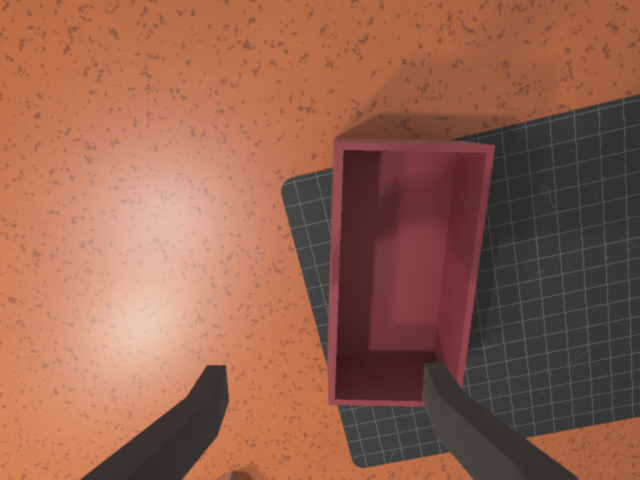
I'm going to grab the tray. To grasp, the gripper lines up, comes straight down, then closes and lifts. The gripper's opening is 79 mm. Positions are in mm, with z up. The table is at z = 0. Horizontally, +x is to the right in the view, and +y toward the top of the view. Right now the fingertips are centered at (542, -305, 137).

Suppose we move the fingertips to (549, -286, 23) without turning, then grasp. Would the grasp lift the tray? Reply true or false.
true

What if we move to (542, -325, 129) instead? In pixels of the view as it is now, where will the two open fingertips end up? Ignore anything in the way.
(234, 411) and (415, 410)

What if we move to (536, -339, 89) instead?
(239, 384) and (385, 383)

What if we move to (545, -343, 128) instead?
(244, 443) and (419, 442)

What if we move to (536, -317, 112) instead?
(226, 372) and (394, 371)

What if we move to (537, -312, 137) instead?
(216, 399) and (409, 397)

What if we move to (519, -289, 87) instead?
(201, 297) and (355, 295)

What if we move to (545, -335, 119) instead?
(245, 415) and (415, 413)
